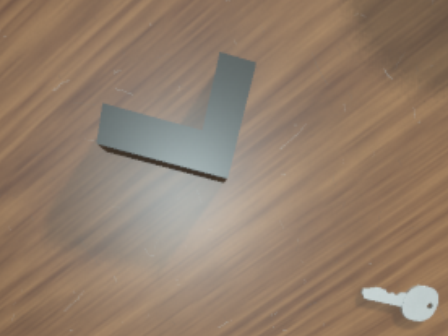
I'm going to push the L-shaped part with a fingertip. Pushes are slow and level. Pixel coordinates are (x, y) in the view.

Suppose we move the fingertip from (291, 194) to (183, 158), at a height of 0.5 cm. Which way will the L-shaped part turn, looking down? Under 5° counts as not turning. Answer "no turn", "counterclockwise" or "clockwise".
clockwise
